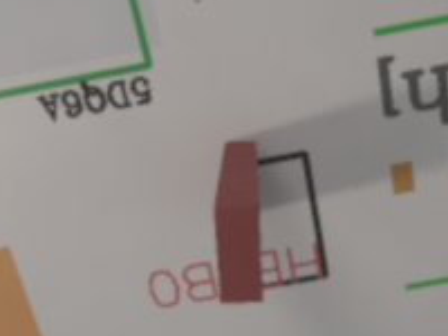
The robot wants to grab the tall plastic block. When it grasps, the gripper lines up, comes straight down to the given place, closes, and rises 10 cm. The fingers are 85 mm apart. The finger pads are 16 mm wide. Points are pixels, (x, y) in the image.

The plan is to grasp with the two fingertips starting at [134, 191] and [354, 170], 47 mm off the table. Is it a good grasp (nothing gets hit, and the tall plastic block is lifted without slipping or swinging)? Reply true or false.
true
